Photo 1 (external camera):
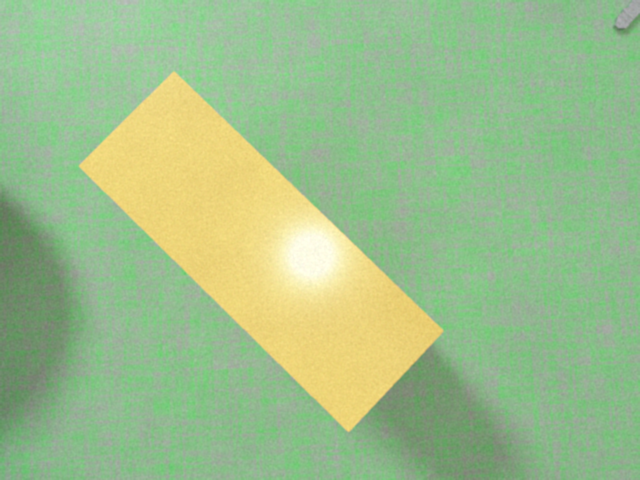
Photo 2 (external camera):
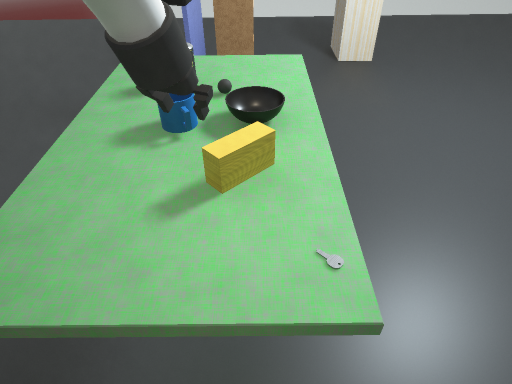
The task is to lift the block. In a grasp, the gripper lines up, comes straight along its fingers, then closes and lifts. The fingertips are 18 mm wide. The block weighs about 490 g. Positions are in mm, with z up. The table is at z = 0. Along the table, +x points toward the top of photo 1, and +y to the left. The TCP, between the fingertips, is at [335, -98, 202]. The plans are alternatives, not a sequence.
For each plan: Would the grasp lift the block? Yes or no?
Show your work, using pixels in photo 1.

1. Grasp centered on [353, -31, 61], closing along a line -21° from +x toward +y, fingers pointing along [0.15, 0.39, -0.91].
Open fingertips: [412, 395] and [451, 289]
Their height above the table: 61 mm
Way in: clear.
The fingers overlap it by 9 mm from their tips.
They meet a corner or a slope.
That's too steep for friction to hold.
Answer: No

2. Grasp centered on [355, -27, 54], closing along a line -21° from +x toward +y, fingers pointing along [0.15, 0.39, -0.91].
Open fingertips: [397, 384] and [434, 283]
Their height above the table: 54 mm
Way in: clear.
The fingers overlap it by 20 mm from their tips.
They meet a corner or a slope.
That's too steep for friction to hold.
Answer: No
